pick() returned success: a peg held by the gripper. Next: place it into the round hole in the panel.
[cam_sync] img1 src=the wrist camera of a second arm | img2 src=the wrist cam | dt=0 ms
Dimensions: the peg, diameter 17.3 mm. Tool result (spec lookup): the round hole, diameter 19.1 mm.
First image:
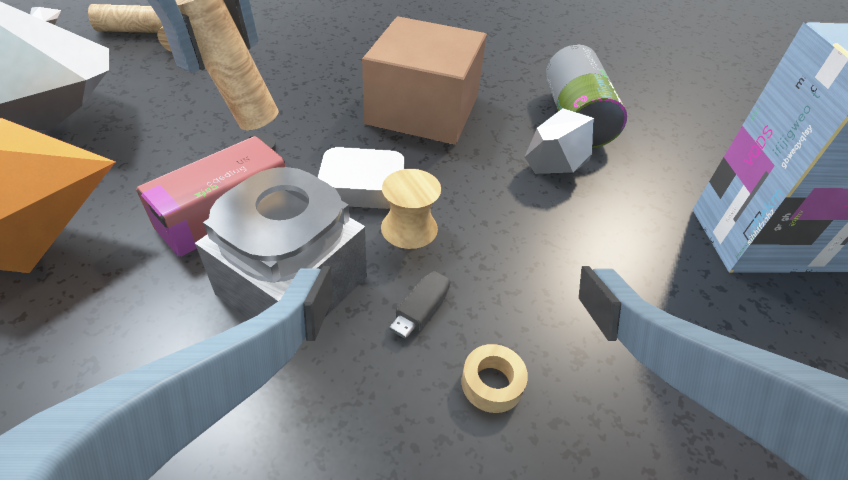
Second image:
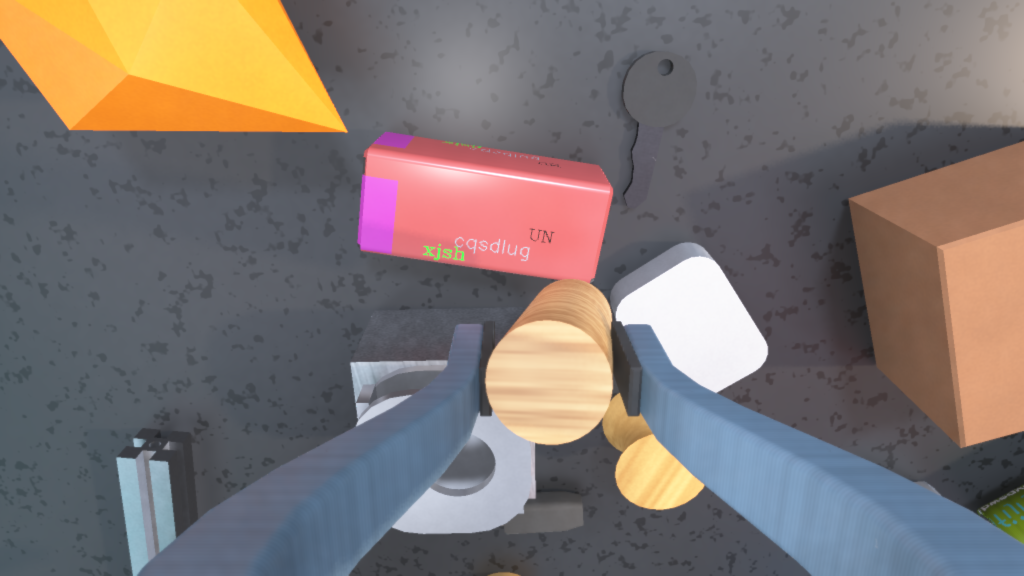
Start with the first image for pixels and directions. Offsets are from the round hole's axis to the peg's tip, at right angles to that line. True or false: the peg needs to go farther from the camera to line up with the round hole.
False
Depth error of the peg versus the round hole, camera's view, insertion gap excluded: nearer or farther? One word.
farther
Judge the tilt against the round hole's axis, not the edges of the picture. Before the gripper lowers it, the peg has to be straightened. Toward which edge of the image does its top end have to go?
Right
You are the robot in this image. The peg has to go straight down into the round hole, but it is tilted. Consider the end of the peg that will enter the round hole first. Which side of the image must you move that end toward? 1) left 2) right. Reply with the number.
1
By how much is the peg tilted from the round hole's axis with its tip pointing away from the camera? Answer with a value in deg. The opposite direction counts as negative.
-8
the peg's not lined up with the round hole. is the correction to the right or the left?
to the right
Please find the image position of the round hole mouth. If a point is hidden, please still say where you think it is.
(282,201)
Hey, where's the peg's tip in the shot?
(258,118)
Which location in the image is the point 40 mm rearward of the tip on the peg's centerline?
(208,24)
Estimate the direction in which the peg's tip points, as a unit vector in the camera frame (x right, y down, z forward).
[0.24, 0.69, 0.68]
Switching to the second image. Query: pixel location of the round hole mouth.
(456,464)
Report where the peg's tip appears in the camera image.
(570,319)
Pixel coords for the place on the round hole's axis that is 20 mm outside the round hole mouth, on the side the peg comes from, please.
(449,523)
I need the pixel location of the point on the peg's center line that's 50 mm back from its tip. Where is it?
(548,381)
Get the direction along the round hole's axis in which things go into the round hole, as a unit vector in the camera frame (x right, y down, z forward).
[0.00, -0.38, 0.92]
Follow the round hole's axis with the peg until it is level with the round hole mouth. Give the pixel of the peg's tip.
(568,309)
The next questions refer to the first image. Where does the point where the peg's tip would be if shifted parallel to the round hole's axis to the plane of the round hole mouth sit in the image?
(260,128)
